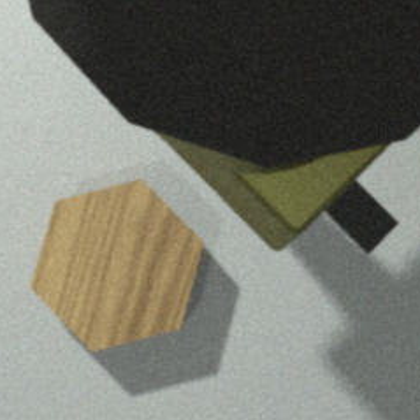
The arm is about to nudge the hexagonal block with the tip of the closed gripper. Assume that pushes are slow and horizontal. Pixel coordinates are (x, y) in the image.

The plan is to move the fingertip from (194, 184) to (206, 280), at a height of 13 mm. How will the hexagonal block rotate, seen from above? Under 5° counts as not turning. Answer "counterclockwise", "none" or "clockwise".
clockwise
